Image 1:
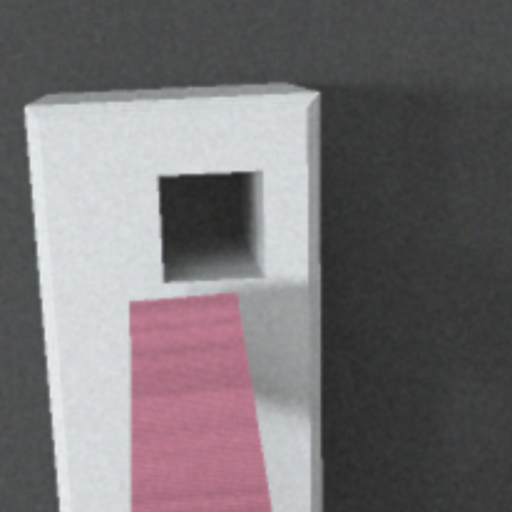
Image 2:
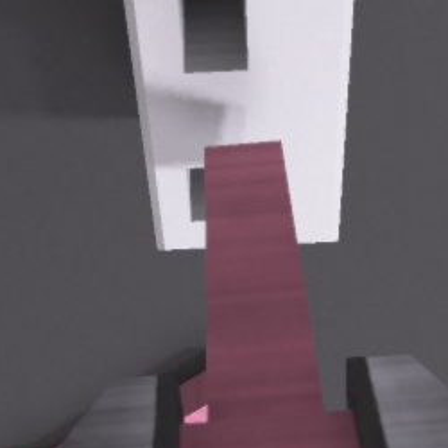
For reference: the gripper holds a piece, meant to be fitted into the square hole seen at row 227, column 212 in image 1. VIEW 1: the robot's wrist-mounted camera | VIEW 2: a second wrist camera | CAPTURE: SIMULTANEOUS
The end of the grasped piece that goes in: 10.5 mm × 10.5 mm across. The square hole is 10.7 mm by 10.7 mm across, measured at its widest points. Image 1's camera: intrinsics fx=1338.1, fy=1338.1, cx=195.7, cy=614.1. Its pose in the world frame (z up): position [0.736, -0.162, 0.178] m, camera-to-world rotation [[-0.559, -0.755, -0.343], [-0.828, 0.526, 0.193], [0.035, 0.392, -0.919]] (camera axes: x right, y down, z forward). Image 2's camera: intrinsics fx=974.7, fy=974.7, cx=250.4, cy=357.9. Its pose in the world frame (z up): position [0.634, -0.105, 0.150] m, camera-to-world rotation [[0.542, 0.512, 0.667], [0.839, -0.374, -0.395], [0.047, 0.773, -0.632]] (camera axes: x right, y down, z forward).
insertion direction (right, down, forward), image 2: [-0.05, -0.77, 0.63]

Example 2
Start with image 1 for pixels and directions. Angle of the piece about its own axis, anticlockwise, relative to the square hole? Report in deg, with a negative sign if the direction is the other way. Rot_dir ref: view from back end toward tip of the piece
2

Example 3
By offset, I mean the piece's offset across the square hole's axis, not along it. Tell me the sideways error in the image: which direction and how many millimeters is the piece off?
Left, 2.9 mm

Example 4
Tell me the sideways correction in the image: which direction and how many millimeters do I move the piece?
Right, 2.9 mm
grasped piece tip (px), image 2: (245, 178)
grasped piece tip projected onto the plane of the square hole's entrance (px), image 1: (184, 328)
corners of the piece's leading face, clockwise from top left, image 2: (204, 146), (281, 140), (285, 208), (211, 215)
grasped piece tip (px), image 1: (187, 345)
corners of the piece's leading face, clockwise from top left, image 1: (129, 301), (236, 292), (242, 388), (140, 397)
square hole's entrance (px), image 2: (223, 194)
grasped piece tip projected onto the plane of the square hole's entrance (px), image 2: (243, 139)

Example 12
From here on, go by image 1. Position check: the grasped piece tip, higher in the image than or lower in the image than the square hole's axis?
lower

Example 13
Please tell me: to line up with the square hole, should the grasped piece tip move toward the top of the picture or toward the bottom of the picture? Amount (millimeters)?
10.4 mm up
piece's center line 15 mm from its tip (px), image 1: (193, 418)
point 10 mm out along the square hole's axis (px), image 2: (225, 239)

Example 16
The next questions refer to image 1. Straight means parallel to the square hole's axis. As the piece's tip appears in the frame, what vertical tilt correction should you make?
Tip tilted down

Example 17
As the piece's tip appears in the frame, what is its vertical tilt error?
Tip tilted up
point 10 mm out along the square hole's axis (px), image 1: (217, 240)
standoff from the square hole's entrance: 8.7 mm
